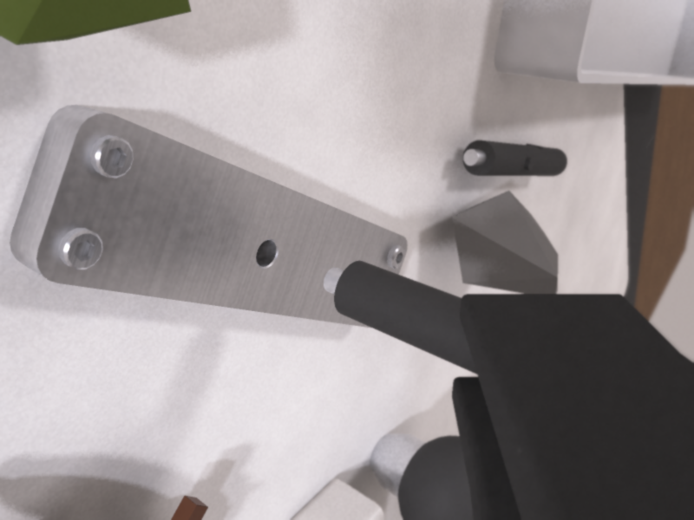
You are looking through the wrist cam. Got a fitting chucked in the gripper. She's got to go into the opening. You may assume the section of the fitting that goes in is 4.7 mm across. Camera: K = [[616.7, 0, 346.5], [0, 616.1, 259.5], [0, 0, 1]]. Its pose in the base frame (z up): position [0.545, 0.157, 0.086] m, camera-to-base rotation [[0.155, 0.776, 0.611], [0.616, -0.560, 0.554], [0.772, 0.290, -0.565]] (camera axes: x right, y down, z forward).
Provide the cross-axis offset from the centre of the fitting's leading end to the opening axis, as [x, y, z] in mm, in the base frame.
[-2.6, -2.3, 0.0]

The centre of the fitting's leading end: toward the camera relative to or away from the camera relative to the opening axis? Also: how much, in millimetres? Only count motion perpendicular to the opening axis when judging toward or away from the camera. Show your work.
Leading end at [331, 279], opening at [267, 253]
Gap along the axis ≈ 13.6 mm
Pushed straight in, it lands at [278, 257]
Its miss has a component of 11.8 px away from the camera
Scale that way ≈ 3.43 px/mm
Offset = 11.8 / 3.43 = 3.4 mm
Final answer: 3.4 mm away

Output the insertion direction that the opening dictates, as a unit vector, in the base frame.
[0.00, 0.00, -1.00]

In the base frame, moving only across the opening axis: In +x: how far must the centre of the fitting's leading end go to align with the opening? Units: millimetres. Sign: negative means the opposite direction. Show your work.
Move down in the image ≈ 0.1 mm, along [0.64, -0.77, 0.00]
Move away from the camera ≈ -3.4 mm, along [0.77, 0.64, 0.00]
x: 0.1 × 0.64 + -3.4 × 0.77 = -2.6 mm
Final answer: -2.6

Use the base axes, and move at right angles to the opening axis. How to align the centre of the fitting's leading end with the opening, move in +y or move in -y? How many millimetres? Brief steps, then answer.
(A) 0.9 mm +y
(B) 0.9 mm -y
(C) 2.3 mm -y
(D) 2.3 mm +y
Move down in the image ≈ 0.1 mm, along [0.64, -0.77, 0.00]
Move away from the camera ≈ -3.4 mm, along [0.77, 0.64, 0.00]
y: 0.1 × -0.77 + -3.4 × 0.64 = -2.3 mm
Final answer: C

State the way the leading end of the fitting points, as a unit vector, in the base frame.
[0.00, 0.00, -1.00]

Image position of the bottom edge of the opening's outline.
[262, 266]

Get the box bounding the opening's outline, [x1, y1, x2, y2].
[257, 240, 277, 267]

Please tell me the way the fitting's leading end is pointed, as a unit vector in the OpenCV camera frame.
[-0.77, -0.29, 0.57]

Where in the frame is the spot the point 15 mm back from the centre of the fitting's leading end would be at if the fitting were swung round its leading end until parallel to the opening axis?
[399, 306]
